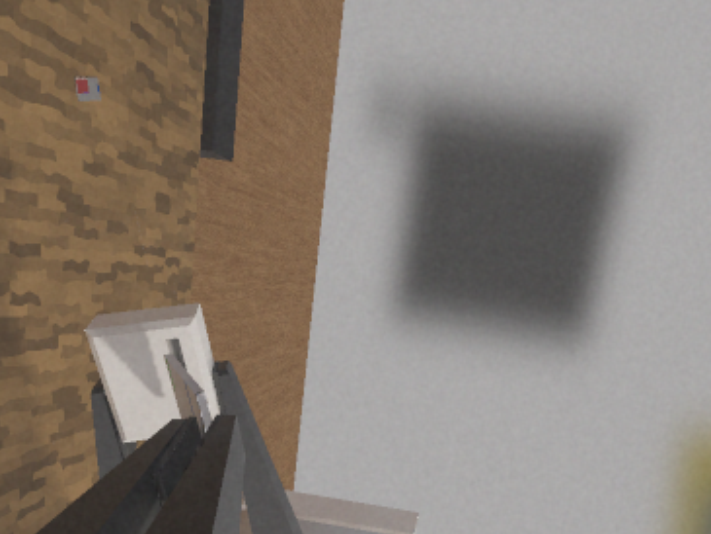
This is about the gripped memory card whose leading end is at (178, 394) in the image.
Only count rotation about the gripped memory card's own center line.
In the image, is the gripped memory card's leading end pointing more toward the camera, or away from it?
away
